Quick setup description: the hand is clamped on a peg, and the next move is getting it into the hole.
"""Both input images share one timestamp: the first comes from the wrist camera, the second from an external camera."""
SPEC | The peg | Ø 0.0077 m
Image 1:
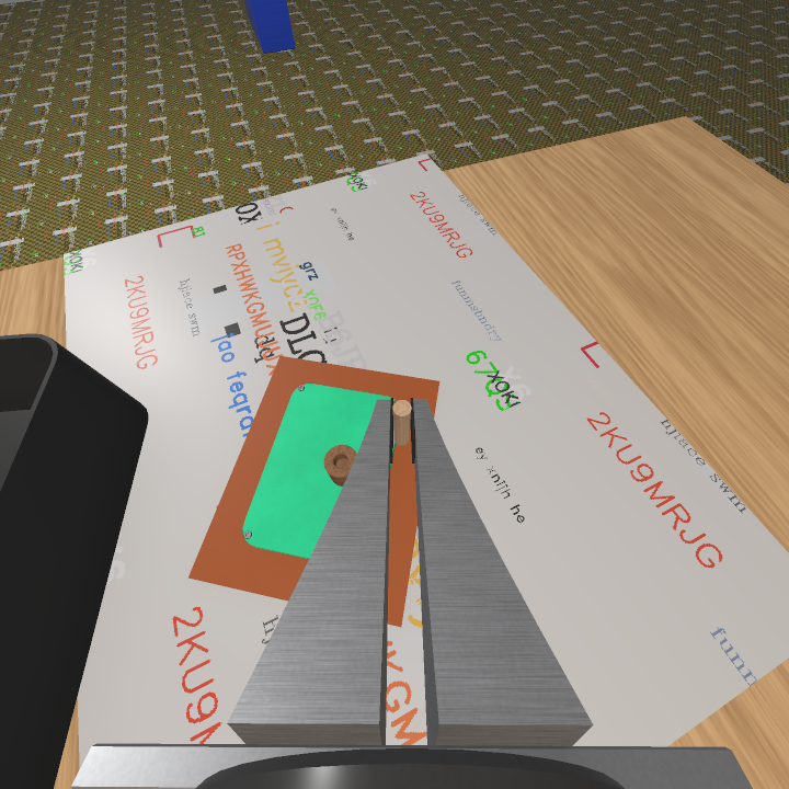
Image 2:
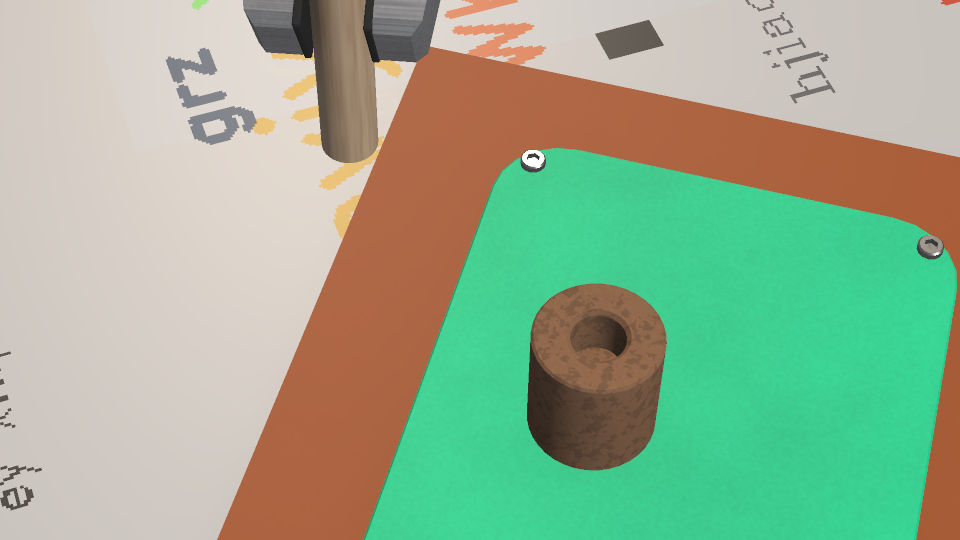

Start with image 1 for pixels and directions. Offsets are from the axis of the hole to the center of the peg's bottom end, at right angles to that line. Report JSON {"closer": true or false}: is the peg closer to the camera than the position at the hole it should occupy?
{"closer": true}
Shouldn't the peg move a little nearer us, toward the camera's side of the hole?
No
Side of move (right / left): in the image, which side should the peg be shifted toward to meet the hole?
Left
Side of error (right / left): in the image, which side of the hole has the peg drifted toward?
Right
